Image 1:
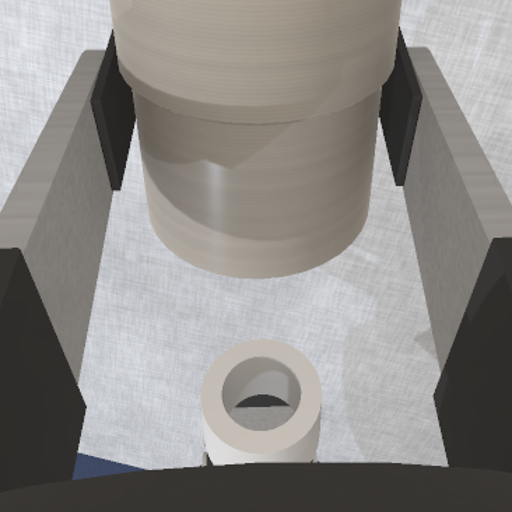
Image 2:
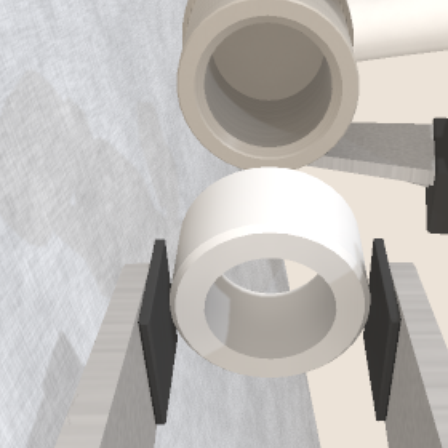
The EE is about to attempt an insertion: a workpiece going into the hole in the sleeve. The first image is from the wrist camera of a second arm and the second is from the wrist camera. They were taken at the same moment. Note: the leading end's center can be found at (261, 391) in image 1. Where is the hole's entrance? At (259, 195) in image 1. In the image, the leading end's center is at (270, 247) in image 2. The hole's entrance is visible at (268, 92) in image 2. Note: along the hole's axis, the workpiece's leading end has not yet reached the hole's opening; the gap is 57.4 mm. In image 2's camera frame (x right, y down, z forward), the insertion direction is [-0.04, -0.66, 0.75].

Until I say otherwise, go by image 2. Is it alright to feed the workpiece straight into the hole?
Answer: Yes. It's lined up and straight, so push it straight in.
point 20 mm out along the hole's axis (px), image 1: (260, 274)
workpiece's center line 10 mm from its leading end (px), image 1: (261, 417)
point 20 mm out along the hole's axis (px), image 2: (268, 135)
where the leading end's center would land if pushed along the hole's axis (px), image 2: (269, 92)
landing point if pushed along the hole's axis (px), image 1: (259, 195)
